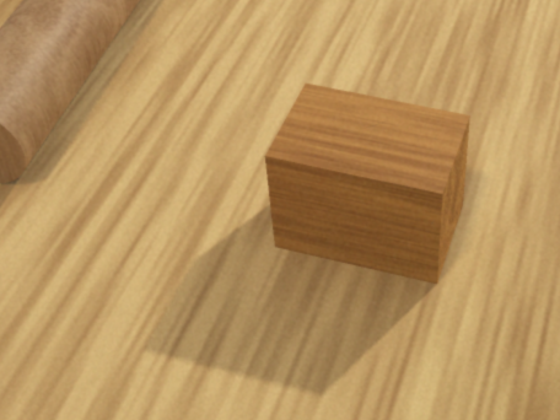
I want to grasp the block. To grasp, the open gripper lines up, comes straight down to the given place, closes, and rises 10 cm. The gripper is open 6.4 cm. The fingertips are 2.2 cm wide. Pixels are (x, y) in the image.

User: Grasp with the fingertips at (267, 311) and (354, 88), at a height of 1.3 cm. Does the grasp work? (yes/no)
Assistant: yes
